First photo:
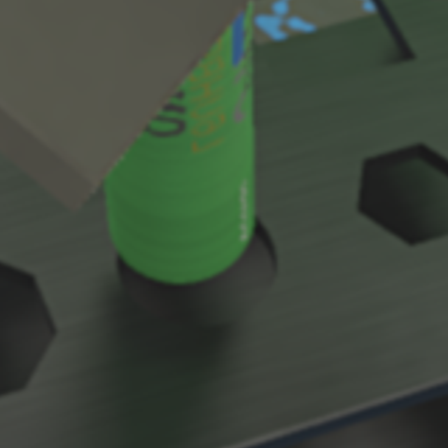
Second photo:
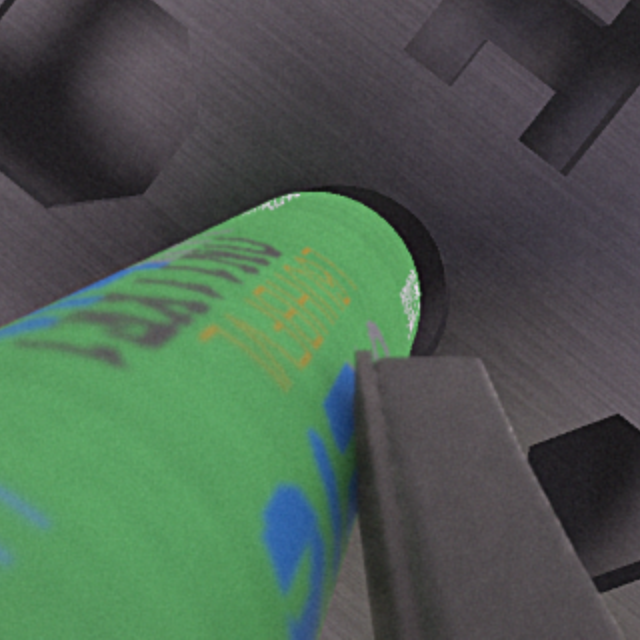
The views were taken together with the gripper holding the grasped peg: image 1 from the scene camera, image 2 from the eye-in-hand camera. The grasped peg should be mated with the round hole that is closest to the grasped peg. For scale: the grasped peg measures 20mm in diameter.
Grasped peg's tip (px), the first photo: (181, 217)
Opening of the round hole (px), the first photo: (196, 258)
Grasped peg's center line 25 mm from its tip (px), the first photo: (176, 119)
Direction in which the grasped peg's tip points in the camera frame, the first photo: [0.00, 0.64, 0.76]
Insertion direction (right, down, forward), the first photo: [-0.08, 0.73, 0.68]
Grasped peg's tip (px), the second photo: (314, 297)
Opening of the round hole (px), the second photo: (338, 294)
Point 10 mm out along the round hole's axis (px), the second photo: (340, 314)
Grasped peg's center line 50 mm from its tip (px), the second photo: (173, 457)
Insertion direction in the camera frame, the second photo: [0.07, -0.02, 1.00]
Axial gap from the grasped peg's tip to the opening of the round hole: 11 mm
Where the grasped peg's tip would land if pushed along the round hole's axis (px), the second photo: (314, 277)
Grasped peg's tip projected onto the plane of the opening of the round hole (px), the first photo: (176, 265)
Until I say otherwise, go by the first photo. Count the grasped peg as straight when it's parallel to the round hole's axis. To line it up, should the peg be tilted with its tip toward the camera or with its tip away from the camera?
Tilt it 7.1° with its tip toward the camera.
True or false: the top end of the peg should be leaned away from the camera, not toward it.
True
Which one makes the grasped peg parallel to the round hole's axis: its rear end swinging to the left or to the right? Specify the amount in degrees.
Right, 4.3 degrees
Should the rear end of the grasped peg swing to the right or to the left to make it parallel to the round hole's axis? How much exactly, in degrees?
Right, 4.3 degrees
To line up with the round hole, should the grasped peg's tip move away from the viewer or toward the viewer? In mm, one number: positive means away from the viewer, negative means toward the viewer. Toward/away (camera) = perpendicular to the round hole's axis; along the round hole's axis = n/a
1
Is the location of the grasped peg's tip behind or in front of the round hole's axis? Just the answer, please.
In front
